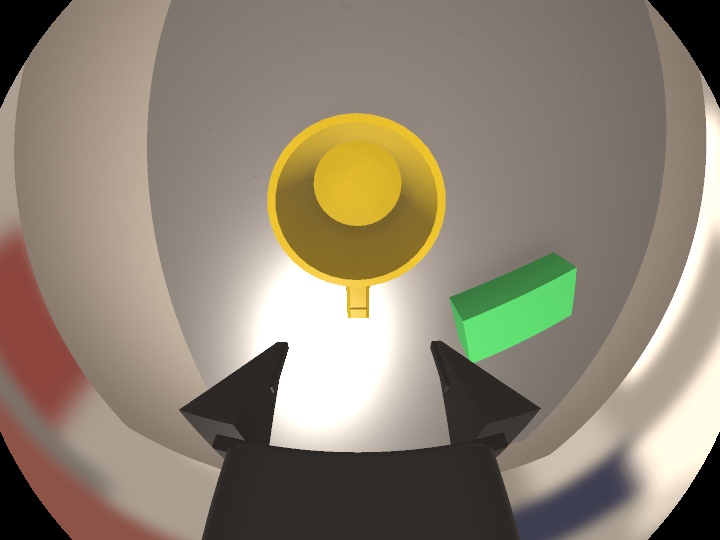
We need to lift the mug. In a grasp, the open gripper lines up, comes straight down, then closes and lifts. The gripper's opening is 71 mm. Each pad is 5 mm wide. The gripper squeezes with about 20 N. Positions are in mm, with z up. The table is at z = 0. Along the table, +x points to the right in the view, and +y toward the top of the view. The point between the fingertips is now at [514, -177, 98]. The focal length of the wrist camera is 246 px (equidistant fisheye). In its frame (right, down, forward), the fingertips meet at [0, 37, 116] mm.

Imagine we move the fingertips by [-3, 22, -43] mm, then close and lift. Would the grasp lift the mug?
Yes

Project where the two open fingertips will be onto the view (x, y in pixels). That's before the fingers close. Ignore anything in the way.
[295, 267] and [413, 267]

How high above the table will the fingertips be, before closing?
55 mm
